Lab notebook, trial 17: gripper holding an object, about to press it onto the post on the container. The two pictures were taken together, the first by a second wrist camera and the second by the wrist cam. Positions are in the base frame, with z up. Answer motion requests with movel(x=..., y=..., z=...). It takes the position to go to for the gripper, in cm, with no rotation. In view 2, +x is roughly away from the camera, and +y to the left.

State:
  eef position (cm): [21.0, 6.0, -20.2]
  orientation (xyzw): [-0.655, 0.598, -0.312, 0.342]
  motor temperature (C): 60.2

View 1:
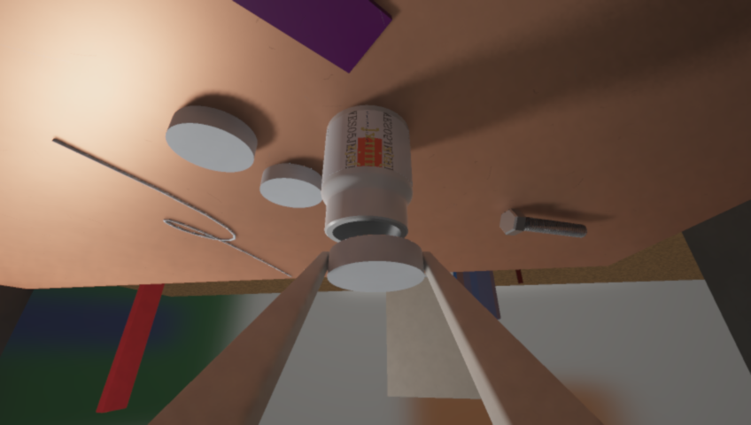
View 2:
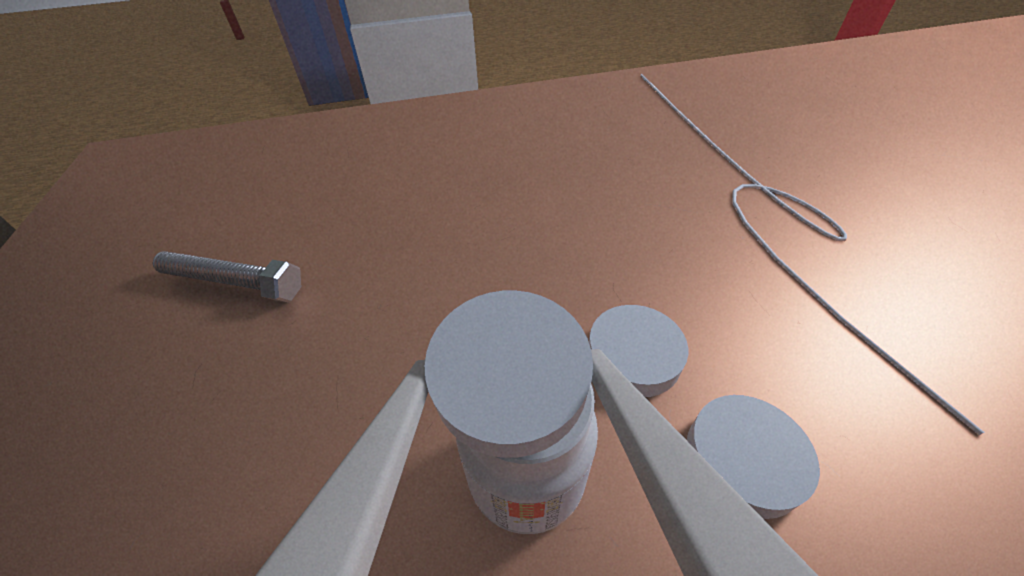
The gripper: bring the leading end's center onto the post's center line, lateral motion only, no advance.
movel(x=21.1, y=5.5, z=-20.2)
